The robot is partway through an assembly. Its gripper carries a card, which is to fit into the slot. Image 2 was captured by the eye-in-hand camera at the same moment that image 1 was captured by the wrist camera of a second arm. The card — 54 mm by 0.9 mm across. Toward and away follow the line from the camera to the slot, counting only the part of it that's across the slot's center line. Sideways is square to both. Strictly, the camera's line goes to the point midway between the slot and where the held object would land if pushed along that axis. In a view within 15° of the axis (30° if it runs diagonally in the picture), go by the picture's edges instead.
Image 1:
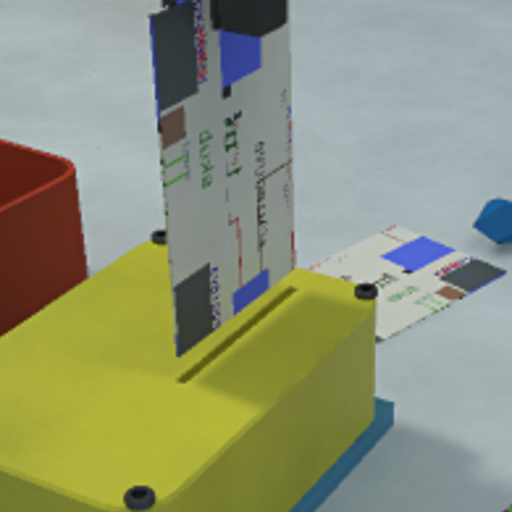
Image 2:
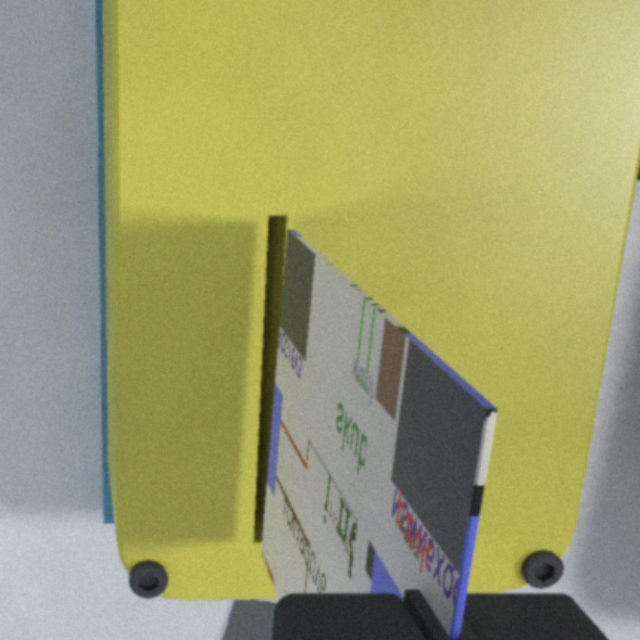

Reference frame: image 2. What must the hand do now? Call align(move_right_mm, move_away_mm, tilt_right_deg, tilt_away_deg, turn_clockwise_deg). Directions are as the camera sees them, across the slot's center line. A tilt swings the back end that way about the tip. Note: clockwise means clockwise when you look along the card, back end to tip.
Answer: align(-0.1, 0.0, 0, 0, -2)
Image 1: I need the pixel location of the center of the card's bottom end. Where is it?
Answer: (239, 311)
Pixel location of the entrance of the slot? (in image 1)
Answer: (240, 331)
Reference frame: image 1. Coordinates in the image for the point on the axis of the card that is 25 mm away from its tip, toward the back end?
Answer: (234, 225)
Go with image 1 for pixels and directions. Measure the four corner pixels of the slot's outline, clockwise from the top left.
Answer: (175, 380), (289, 285), (298, 288), (184, 383)
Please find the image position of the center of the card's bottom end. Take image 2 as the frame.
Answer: (276, 401)
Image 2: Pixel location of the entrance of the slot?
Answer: (269, 389)
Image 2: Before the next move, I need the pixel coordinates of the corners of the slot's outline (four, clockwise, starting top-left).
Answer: (268, 216), (286, 215), (269, 543), (253, 543)
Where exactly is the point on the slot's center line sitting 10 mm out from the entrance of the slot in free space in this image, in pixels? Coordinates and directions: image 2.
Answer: (280, 408)
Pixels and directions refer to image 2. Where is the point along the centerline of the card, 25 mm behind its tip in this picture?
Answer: (307, 456)
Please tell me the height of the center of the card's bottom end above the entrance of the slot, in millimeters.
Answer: 6.2 mm
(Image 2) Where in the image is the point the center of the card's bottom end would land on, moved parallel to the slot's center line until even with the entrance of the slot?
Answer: (269, 389)
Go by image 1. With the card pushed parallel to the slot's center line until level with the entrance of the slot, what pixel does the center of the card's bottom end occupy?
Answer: (240, 331)
